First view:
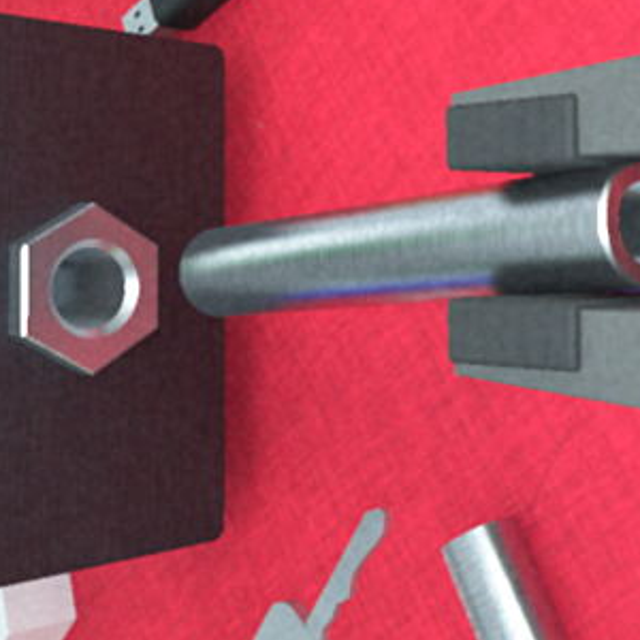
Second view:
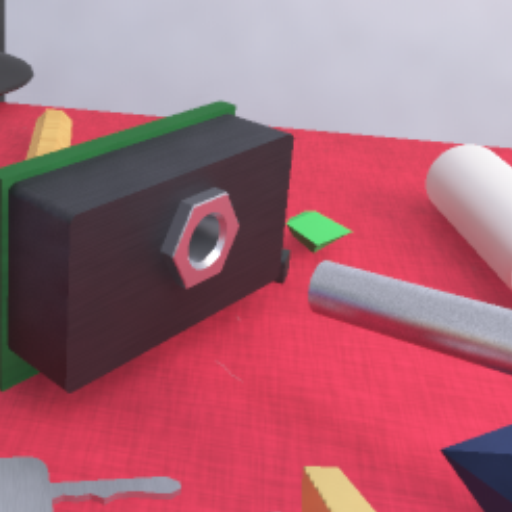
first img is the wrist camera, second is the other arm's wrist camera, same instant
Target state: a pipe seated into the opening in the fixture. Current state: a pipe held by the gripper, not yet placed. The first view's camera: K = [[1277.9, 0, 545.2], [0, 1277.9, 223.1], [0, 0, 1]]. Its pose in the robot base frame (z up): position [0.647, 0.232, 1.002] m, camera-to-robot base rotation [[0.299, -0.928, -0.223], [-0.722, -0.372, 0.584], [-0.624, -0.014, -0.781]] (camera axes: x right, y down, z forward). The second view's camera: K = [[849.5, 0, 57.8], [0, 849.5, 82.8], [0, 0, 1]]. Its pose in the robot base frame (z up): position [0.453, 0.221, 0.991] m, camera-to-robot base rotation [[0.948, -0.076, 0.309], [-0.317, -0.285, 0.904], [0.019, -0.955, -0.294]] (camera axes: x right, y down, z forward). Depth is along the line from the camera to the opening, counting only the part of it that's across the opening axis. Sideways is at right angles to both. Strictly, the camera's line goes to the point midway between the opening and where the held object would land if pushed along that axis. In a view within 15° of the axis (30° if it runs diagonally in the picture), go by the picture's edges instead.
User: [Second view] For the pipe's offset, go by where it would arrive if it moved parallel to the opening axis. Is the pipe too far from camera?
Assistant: Yes
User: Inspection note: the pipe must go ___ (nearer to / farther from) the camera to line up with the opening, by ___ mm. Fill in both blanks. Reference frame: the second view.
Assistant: Nearer to, 2.6 mm
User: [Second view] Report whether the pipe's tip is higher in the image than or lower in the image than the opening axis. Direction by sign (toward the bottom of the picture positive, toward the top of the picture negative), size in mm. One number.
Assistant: -1.6
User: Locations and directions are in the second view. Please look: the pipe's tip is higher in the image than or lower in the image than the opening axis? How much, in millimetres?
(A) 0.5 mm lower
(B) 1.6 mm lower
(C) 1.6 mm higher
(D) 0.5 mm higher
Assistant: C
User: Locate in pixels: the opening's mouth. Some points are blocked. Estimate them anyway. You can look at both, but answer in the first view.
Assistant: [94, 288]
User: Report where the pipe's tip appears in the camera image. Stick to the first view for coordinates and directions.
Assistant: [220, 272]
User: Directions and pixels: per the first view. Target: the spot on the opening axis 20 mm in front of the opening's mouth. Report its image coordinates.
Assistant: [163, 290]
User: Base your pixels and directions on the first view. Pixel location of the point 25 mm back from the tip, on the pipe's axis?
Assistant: [311, 262]
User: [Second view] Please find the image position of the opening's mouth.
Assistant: [207, 240]
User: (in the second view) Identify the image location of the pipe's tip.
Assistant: [321, 287]
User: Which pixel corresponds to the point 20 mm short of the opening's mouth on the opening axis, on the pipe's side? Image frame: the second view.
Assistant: [266, 268]
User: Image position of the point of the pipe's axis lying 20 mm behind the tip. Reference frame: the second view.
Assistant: [398, 309]
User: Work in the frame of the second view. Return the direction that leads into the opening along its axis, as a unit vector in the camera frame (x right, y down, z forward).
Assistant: [-0.66, -0.23, 0.72]
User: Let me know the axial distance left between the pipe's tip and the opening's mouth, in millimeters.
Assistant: 34.8
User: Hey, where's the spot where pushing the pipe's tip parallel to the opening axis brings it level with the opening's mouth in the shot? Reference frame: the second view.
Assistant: [214, 237]
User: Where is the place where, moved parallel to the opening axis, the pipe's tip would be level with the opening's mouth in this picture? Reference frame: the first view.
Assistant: [95, 270]
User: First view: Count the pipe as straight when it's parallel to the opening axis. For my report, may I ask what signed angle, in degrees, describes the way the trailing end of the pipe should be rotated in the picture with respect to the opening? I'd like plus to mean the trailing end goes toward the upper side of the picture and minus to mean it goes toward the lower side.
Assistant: -3.8°
